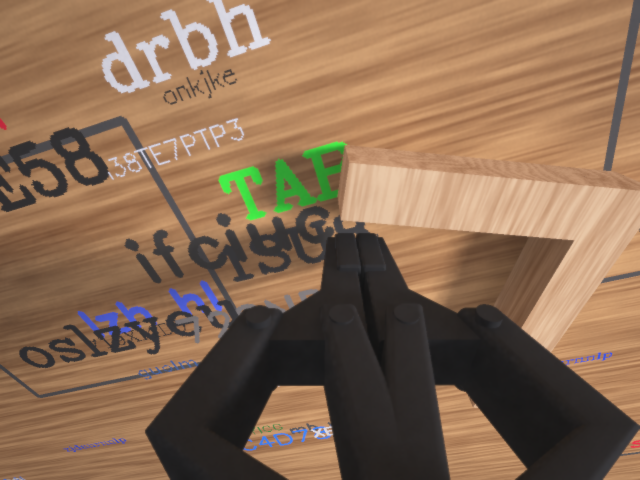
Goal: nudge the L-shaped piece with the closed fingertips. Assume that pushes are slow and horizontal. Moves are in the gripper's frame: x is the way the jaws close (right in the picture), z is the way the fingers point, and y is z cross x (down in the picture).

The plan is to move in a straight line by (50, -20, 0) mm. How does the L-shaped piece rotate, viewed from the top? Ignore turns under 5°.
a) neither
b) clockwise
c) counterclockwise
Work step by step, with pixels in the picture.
The push goes from (353, 257) to (558, 190).
In the picture, it goes mostly right.
The center of mass is at (507, 267). Projected to the push's height, it's at (511, 273).
The push's line passes above the center of mass.
Pushing right, above the center of mass, turns it clockwise.
Answer: b

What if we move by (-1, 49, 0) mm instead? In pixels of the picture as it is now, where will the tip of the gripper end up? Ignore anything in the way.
(343, 367)

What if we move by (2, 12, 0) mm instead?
(357, 290)

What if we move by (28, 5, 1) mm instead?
(445, 269)

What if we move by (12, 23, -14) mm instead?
(397, 350)
